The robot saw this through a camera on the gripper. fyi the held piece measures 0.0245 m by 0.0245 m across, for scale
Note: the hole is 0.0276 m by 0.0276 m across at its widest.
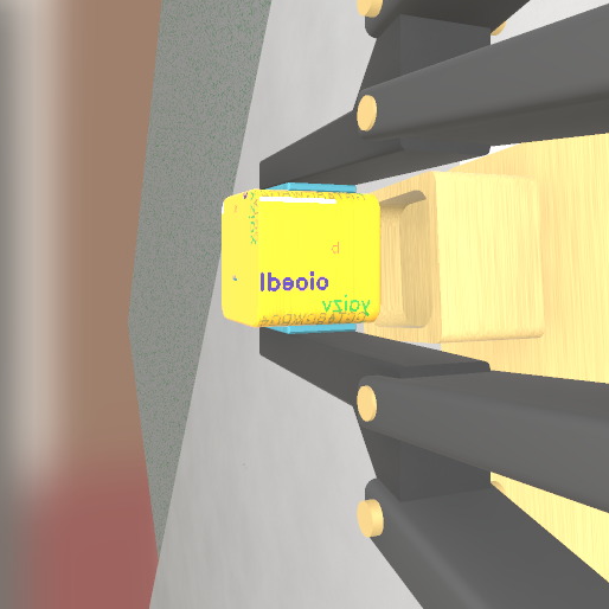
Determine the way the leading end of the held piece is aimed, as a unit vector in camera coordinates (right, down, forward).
[0.92, 0.00, 0.38]

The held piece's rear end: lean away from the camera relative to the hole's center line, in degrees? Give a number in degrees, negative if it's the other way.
-1

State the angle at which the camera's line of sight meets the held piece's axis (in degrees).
64

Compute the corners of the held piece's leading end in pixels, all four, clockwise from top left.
(327, 202), (381, 192), (381, 324), (327, 314)

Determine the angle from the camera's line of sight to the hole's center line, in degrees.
61

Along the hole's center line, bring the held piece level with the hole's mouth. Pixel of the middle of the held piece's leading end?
(401, 258)

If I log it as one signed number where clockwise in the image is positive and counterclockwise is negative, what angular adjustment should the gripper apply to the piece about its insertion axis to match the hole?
-4°

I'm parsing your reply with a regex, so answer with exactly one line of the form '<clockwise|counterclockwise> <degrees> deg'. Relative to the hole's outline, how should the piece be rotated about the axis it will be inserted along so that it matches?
counterclockwise 4 deg

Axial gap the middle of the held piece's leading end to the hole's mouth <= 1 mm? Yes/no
No

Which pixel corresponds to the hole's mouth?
(396, 261)

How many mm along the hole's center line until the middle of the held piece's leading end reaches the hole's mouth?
11.2 mm

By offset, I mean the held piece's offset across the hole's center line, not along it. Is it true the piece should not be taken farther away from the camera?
No

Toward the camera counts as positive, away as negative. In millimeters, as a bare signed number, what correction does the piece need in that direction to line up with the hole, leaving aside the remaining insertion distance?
-2.2

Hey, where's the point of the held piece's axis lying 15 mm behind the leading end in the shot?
(282, 258)

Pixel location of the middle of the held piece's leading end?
(352, 258)

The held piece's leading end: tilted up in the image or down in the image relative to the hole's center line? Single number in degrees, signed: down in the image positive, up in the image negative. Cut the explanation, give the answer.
0
